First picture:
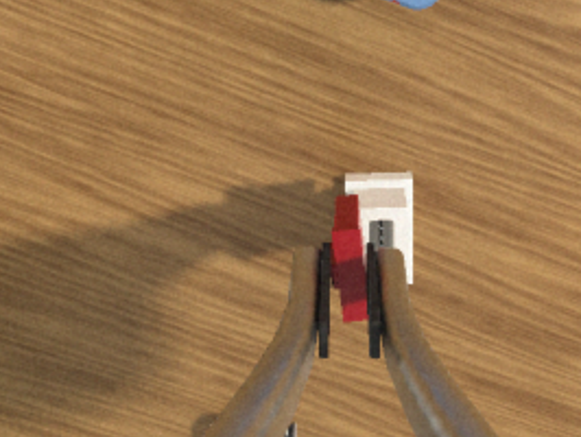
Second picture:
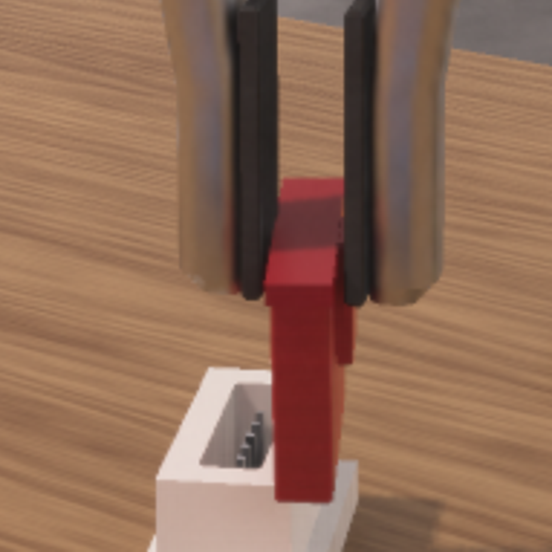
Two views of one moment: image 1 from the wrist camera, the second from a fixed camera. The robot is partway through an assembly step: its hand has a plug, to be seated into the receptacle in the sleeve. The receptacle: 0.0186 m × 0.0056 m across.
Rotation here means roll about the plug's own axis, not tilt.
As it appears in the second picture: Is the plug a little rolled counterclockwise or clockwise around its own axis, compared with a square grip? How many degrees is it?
7° counterclockwise

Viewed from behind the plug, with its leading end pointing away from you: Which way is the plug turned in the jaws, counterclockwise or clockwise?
Counterclockwise
